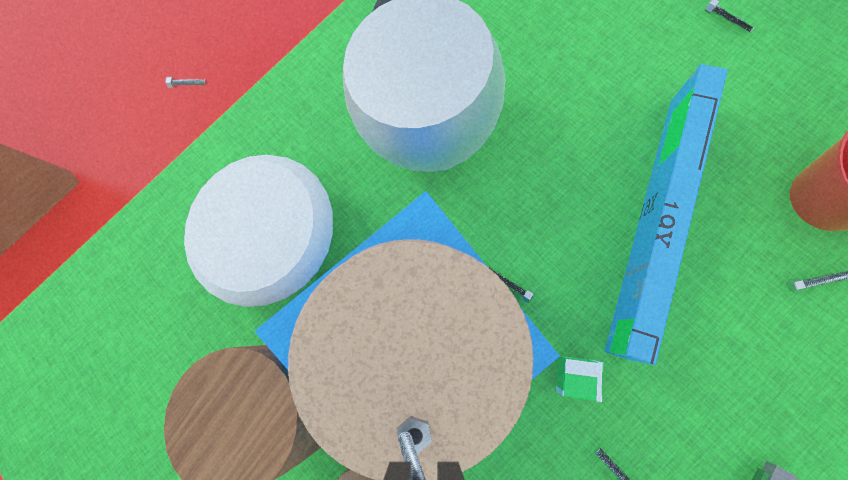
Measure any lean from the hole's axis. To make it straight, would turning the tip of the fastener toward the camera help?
No

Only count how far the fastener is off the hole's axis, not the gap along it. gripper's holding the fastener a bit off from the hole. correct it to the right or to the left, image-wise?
to the right

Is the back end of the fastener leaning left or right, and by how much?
Right, 9°

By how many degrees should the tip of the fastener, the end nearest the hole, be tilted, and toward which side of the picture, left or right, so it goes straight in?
9° to the right

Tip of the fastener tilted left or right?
Left
